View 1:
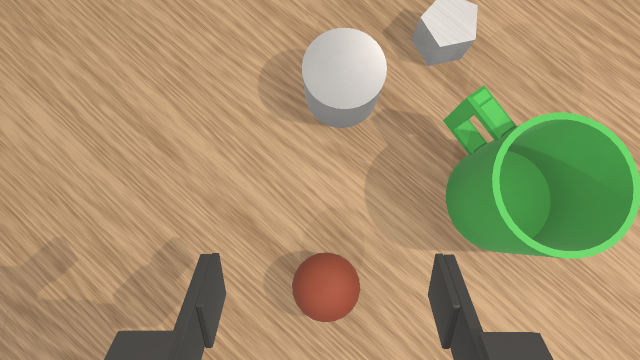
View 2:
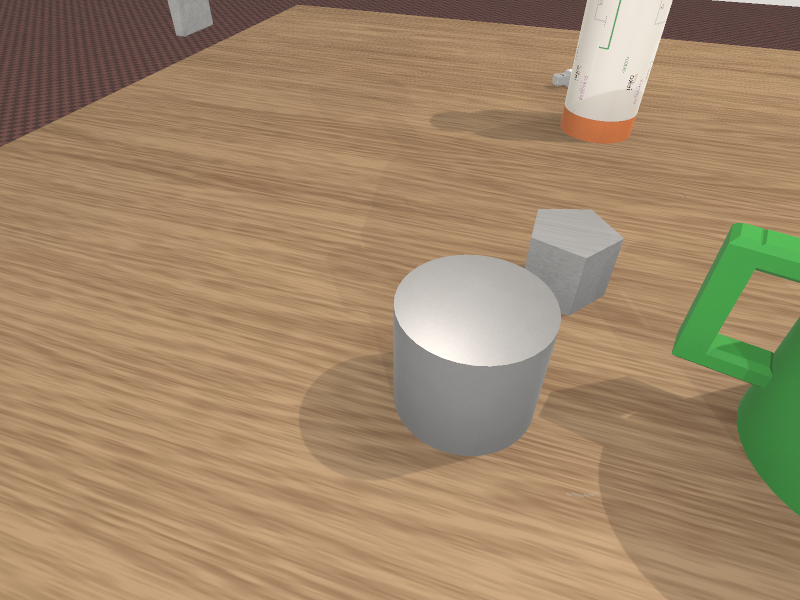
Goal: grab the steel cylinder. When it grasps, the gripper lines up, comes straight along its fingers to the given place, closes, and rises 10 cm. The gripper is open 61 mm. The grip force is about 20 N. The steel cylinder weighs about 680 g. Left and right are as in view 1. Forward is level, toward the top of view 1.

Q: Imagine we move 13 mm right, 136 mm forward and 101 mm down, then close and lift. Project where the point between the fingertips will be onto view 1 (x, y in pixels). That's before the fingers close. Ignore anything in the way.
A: (347, 14)

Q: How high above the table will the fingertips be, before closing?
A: 57 mm

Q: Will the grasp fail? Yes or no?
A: Yes

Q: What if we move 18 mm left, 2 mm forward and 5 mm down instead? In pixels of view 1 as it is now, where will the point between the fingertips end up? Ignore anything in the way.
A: (266, 267)

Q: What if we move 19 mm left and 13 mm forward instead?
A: (262, 230)
